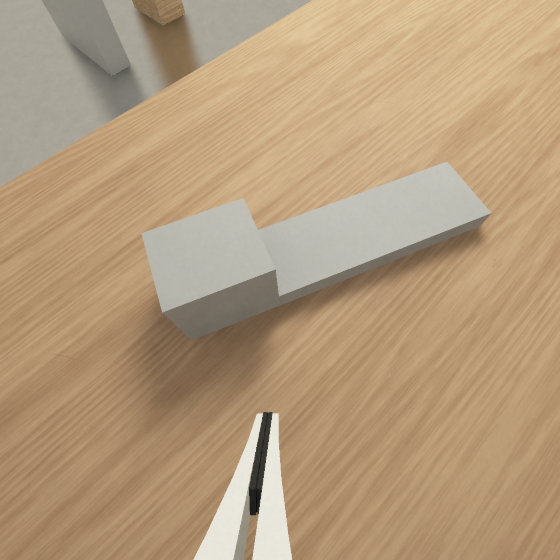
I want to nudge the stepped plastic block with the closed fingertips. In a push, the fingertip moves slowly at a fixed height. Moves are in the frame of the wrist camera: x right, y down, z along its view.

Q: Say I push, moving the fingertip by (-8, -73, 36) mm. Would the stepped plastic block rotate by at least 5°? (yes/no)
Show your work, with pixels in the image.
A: The push goes from (268, 421) to (254, 230).
In the image, it goes mostly up.
The center of mass is at (287, 252). Projected to the push's height, it's at (286, 232).
The push's line passes left of the center of mass.
Pushing up, left of the center of mass, turns it clockwise.
Answer: yes
